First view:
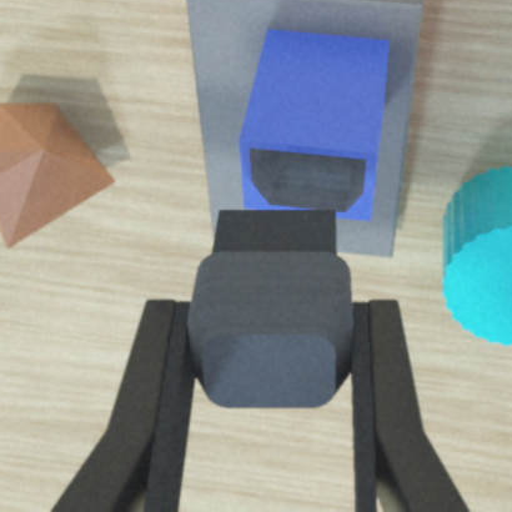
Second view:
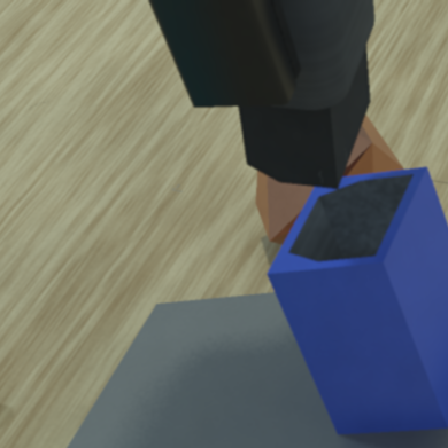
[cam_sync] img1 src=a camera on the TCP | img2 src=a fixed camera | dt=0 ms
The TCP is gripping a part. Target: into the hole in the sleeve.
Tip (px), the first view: [278, 243]
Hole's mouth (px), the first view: [307, 182]
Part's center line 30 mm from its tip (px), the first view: [270, 361]
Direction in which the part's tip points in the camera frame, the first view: [-0.01, -0.53, 0.85]
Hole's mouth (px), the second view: [348, 218]
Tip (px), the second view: [307, 140]
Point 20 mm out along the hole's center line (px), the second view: [300, 97]
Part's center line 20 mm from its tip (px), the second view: [294, 21]
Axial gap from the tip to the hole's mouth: 11.5 mm
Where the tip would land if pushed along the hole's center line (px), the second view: [334, 207]
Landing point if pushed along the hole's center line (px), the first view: [288, 193]
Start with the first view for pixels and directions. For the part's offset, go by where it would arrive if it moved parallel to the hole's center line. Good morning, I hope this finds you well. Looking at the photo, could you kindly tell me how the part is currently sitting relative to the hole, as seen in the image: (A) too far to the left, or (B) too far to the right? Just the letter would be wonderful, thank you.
A
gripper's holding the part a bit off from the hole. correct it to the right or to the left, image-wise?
to the right
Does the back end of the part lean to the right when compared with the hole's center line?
Yes
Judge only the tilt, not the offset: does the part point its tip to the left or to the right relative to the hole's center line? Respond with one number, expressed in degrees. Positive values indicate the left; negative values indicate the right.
4
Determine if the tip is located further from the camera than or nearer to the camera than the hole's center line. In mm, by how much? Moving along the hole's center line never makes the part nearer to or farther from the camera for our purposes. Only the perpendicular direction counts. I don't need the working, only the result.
Further, 3.8 mm
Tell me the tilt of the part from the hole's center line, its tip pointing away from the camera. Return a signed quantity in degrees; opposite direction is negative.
18
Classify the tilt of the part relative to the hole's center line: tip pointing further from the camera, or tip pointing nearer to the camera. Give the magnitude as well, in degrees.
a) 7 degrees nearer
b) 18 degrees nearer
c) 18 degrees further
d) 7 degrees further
c
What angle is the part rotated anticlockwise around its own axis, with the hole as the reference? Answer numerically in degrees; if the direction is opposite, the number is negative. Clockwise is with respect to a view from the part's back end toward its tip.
2
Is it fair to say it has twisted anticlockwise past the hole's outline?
Yes
